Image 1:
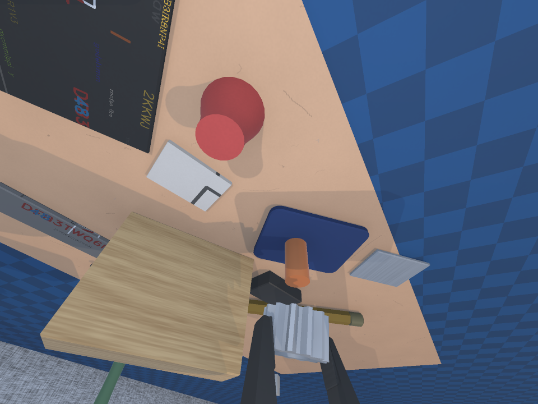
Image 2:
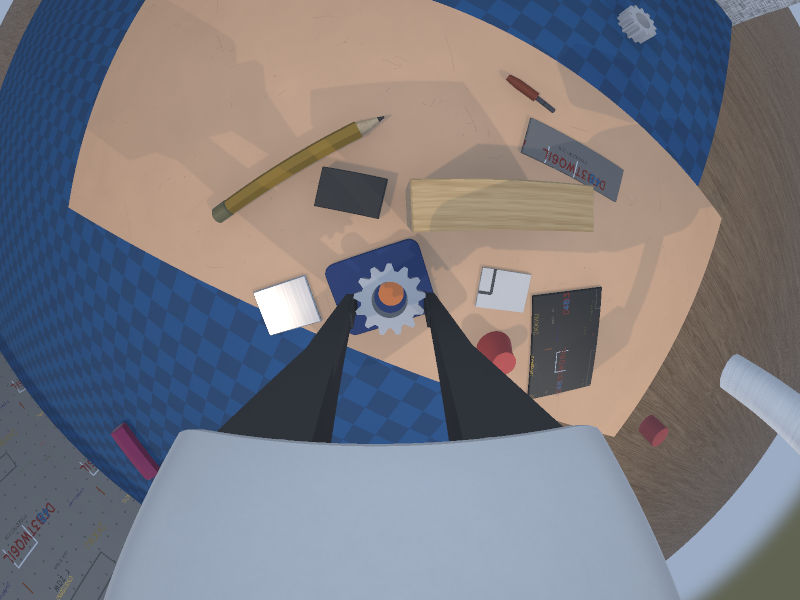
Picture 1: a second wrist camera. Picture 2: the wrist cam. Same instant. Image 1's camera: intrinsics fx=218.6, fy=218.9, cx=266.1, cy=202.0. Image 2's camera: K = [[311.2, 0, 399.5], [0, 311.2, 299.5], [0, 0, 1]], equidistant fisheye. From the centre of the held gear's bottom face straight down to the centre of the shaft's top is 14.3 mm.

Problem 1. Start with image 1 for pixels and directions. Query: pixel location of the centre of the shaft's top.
(297, 281)

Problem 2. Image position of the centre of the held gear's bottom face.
(295, 312)

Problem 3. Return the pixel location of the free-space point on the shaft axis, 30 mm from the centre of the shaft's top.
(300, 352)

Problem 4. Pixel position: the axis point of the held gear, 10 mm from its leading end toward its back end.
(293, 338)

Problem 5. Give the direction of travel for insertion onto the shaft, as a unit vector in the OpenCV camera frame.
[0.06, -0.66, 0.75]

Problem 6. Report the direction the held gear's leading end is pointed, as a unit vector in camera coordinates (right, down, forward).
[0.17, -0.76, 0.62]

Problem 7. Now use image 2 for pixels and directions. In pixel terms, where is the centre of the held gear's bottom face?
(390, 296)

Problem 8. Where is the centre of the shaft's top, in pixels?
(391, 293)

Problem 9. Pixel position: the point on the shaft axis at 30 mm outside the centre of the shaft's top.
(389, 312)

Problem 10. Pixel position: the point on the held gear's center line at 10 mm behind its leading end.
(389, 298)

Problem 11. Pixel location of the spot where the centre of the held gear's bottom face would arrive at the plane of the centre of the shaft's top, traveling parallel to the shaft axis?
(390, 289)

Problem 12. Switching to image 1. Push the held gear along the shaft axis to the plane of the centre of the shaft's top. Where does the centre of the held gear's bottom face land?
(294, 283)

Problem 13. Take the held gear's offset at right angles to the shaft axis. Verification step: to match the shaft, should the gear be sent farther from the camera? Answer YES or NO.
NO

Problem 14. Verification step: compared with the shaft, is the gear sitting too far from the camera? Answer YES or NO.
YES

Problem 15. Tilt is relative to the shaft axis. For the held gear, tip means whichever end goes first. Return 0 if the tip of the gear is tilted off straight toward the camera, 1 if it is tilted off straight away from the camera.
0

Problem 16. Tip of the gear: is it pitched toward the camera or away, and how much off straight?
Toward, 8°

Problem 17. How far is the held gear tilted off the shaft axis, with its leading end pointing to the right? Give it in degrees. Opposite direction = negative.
+7

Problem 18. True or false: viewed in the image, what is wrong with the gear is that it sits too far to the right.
False

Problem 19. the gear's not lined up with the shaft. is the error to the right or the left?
to the left
